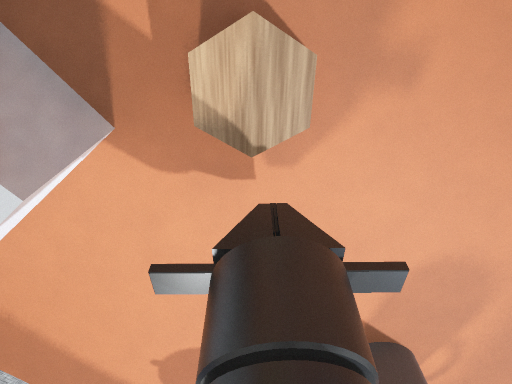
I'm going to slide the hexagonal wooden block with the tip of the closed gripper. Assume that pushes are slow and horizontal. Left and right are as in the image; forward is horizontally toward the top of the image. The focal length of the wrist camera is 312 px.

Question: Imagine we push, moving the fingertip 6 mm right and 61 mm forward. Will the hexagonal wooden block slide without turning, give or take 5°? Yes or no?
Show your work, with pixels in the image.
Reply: The push goes from (272, 211) to (288, 114).
In the image, it goes mostly up.
The center of mass is at (252, 86).
The push's line passes right of the center of mass.
Pushing up, right of the center of mass, turns it counterclockwise.
Answer: No
